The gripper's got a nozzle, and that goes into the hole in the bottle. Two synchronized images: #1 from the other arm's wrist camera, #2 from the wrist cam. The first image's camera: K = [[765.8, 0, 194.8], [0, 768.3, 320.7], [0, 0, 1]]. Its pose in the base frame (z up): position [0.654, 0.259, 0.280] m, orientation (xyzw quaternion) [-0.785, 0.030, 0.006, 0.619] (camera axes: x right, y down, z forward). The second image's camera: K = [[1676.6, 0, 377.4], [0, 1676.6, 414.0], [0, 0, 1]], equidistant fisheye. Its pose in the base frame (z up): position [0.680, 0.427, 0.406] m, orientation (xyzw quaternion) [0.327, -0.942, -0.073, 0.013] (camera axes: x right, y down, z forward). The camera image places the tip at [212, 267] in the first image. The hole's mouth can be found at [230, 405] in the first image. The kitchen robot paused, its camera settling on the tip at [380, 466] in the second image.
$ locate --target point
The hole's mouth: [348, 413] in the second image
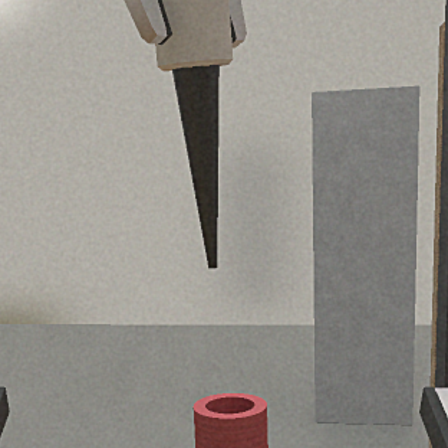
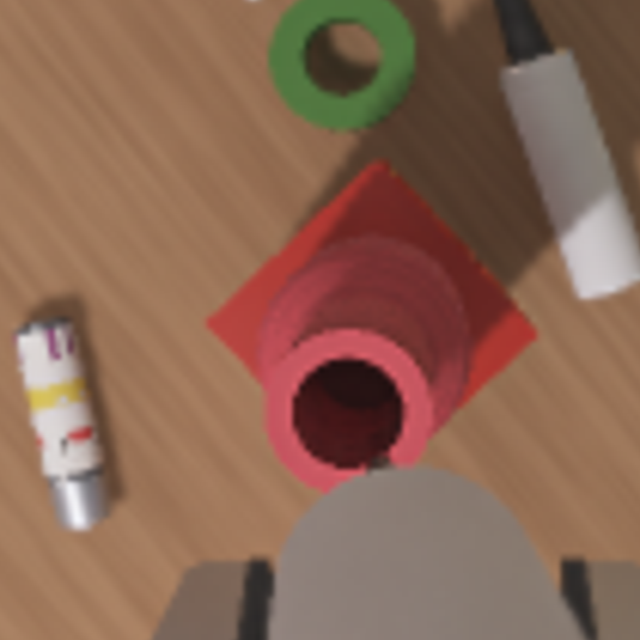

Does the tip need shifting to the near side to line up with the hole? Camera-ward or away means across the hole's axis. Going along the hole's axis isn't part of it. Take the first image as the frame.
no
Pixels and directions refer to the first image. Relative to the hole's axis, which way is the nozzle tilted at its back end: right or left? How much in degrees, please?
left, 2 degrees
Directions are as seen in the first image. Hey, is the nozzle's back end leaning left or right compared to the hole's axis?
left
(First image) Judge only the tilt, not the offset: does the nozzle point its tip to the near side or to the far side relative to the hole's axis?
far side
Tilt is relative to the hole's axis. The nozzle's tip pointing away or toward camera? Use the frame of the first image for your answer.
away
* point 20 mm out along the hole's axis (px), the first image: [227, 333]
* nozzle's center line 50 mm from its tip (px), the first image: [195, 62]
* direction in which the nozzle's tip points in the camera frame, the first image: [0.09, 0.96, 0.27]
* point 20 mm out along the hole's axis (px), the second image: [340, 440]
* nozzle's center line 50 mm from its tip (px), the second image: [407, 599]
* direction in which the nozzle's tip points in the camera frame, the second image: [-0.04, -0.15, 0.99]
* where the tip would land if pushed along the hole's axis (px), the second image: [387, 409]
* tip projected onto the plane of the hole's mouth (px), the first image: [218, 410]
